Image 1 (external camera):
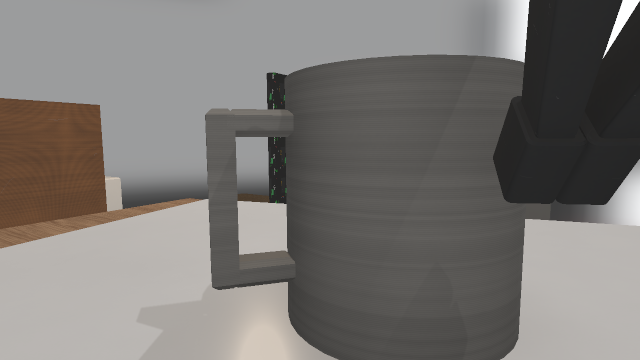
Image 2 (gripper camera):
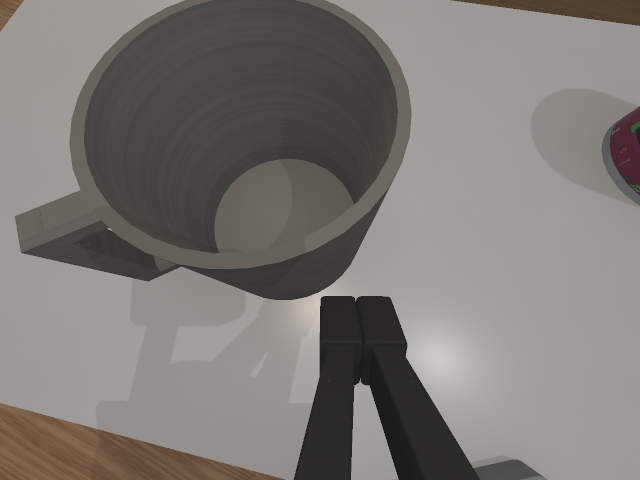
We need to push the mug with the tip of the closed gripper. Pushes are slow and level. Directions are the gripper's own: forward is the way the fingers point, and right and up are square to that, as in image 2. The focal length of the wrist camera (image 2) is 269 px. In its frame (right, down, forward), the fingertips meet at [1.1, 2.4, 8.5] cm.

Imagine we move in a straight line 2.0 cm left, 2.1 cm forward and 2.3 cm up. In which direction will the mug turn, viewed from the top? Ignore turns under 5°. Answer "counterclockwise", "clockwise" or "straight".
straight

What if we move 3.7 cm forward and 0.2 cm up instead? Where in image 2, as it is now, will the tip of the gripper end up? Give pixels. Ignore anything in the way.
[345, 253]

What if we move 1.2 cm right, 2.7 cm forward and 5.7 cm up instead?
[393, 114]

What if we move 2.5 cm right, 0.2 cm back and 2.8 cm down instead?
[423, 384]

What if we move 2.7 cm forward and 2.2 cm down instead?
[345, 314]

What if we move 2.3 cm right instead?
[428, 316]

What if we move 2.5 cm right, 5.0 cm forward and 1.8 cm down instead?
[392, 278]

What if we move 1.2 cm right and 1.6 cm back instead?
[406, 357]
